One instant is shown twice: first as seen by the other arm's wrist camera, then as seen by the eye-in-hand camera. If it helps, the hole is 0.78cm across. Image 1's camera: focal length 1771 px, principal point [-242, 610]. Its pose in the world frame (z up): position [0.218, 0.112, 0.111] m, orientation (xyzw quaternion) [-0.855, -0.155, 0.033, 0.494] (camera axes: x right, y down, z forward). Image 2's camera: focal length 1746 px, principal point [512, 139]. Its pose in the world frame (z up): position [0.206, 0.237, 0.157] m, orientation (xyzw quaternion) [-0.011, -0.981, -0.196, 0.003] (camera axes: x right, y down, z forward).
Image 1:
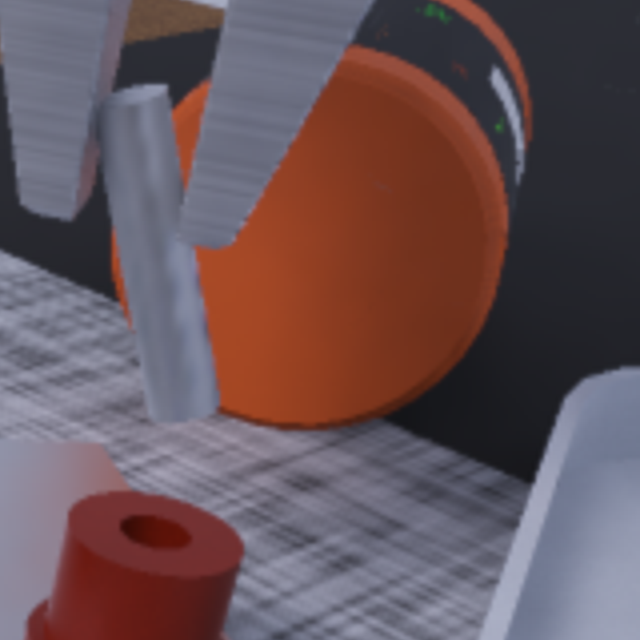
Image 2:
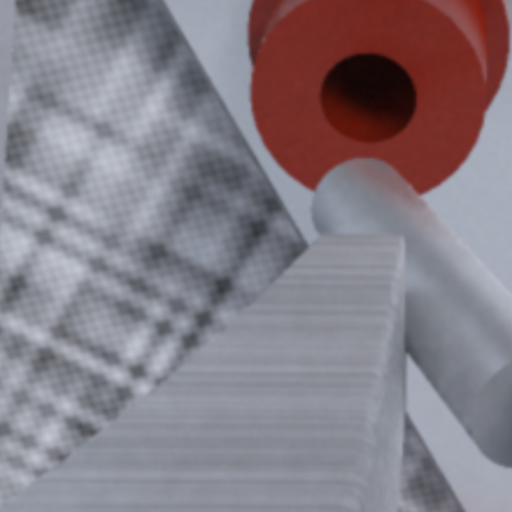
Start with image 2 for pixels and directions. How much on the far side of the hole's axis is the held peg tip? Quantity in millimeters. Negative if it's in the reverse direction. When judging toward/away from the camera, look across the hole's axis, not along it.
3.4

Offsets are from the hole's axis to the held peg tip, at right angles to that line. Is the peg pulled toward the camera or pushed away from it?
pushed

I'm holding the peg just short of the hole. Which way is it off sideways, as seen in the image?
Right.

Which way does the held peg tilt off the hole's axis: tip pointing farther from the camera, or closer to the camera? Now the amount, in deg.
6 degrees farther

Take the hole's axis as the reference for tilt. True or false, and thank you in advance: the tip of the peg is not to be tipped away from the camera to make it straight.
True

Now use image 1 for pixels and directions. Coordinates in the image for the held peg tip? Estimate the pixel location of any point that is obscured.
[184, 408]

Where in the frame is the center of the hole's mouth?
[155, 532]

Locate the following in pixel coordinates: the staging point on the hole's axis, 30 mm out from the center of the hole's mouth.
[219, 265]

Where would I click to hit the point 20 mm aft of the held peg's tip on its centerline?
[151, 226]

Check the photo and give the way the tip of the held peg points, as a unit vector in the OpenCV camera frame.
[0.27, 0.87, 0.41]

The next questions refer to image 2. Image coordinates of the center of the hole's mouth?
[368, 98]

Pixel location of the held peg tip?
[359, 205]

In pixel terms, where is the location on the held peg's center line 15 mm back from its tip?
[427, 285]

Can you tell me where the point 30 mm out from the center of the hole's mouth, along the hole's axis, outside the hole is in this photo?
[338, 265]

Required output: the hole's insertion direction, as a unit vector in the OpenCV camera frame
[-0.01, -0.38, 0.92]

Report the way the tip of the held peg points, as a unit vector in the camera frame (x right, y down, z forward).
[-0.38, -0.33, 0.87]

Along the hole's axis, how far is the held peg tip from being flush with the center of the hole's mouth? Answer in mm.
13.1 mm

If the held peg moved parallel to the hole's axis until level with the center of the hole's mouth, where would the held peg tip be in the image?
[371, 137]

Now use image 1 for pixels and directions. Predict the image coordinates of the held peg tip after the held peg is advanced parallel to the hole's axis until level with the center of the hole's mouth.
[158, 518]
